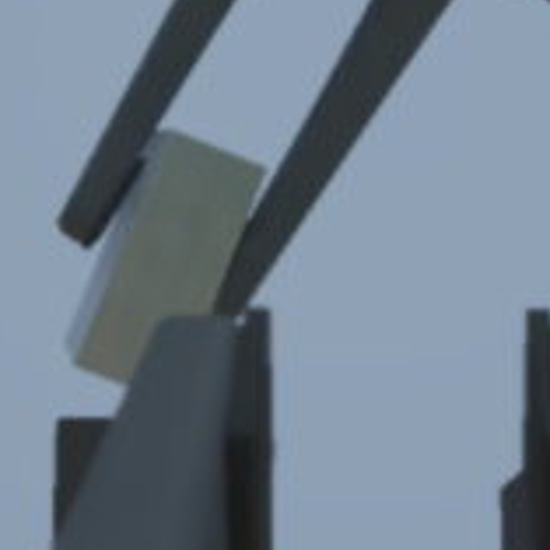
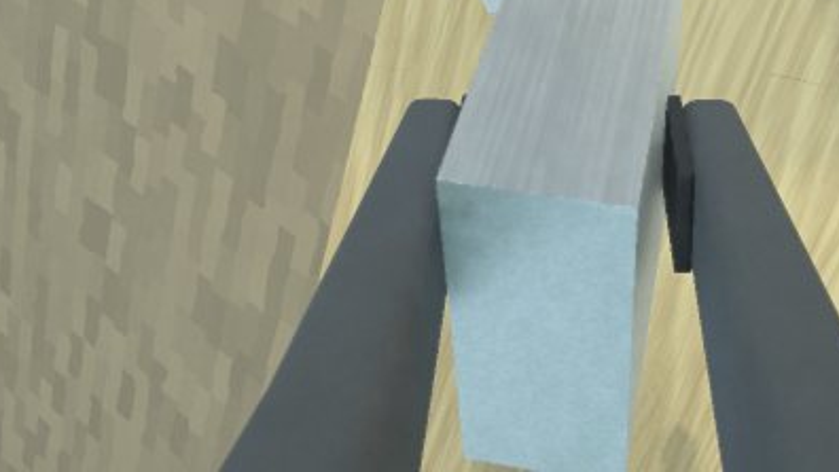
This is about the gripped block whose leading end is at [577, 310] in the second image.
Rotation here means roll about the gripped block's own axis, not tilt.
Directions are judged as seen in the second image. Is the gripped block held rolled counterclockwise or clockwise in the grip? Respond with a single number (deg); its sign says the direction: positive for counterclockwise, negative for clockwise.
-10.3

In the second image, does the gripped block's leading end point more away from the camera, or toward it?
away

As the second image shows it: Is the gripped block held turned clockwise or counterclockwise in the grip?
clockwise
